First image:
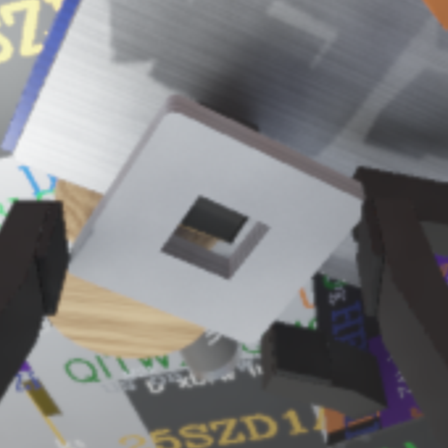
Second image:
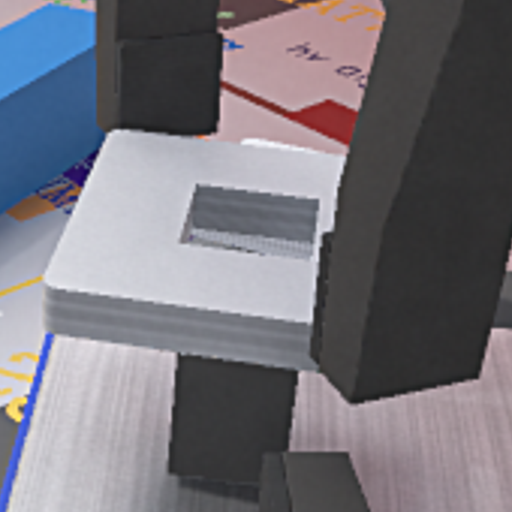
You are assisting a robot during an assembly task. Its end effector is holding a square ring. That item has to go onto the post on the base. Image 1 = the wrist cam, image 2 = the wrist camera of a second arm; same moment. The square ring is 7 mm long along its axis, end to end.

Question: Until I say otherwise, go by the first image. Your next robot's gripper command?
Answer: Turn the square ring 4 deg anticlockwise, as seen from its tail end. Then slide it straight on.
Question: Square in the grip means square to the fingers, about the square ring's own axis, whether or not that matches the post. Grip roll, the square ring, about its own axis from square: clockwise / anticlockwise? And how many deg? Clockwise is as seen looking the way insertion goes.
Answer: clockwise, 31 deg
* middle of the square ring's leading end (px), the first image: (214, 217)
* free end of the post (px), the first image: (215, 212)
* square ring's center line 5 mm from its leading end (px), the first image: (214, 233)
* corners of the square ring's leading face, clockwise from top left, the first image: (171, 89), (366, 184), (250, 323), (68, 249)
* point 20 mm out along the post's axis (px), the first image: (216, 282)
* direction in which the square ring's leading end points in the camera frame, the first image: [-0.03, -0.50, 0.87]
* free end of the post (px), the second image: (245, 277)
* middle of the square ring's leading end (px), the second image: (246, 265)
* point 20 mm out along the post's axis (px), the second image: (261, 135)
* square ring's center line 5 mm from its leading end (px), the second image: (250, 231)
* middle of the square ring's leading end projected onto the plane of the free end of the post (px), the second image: (245, 276)
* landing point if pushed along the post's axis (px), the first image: (214, 212)
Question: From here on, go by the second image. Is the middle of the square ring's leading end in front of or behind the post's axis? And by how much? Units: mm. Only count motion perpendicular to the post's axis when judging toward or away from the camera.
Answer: behind, 0.1 mm
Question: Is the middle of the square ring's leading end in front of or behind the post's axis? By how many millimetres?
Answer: behind, 0.1 mm
